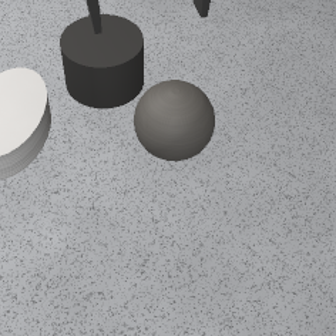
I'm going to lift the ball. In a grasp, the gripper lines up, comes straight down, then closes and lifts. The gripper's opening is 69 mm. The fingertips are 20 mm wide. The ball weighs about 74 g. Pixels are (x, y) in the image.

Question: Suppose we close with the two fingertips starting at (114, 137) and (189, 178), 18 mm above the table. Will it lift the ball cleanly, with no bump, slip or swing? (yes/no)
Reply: no
